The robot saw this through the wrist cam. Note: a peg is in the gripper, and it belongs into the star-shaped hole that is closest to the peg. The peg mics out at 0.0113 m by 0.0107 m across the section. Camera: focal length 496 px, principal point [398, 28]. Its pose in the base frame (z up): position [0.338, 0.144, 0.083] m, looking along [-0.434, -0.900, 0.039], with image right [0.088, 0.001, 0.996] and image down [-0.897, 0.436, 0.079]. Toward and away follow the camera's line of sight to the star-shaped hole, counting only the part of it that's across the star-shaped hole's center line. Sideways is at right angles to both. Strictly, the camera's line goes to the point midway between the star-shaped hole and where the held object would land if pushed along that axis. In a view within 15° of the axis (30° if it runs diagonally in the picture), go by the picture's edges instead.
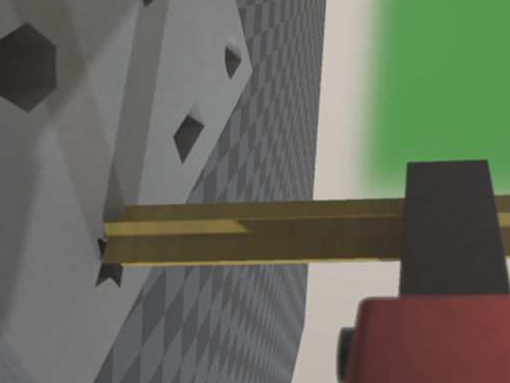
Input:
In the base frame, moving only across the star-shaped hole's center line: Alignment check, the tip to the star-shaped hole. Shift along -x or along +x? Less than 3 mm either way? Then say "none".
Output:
none

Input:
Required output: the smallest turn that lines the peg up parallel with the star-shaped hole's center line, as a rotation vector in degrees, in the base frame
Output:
[3, -1, 0]

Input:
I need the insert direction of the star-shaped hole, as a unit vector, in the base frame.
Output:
[-0.16, 0.00, -0.99]

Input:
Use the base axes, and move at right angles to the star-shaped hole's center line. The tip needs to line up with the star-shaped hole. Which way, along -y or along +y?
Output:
+y

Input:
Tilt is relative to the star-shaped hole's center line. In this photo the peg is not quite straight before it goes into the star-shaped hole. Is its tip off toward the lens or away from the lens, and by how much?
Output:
Away from the lens, 2°

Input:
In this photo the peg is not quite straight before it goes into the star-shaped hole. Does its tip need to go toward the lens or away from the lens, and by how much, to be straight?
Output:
Toward the lens, 2°

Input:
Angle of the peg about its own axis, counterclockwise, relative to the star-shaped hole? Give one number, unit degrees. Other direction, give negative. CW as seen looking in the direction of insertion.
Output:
-1

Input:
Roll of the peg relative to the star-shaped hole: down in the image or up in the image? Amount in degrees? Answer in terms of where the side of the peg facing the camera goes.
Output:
1° up

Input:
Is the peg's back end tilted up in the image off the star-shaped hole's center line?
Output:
No

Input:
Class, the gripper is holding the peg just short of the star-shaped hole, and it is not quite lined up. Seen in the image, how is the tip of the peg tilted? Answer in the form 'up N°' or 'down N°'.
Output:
up 2°

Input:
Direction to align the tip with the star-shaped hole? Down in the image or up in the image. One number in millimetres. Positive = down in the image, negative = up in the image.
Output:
3

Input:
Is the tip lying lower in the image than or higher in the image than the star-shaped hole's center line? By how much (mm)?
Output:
3 mm higher

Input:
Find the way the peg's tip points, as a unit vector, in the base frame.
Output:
[-0.17, -0.05, -0.98]

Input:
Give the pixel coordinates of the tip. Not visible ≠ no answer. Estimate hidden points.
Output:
[117, 237]

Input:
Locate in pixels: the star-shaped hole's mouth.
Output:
[114, 254]

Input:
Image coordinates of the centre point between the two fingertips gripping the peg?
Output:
[449, 210]

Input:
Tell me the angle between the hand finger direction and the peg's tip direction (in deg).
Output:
90

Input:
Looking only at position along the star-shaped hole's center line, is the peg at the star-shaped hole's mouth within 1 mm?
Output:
Yes

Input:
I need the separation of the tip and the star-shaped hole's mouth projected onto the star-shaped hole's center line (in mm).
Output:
0

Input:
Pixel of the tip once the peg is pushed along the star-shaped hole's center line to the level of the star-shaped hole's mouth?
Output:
[115, 237]

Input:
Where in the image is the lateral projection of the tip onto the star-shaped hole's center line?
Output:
[117, 254]
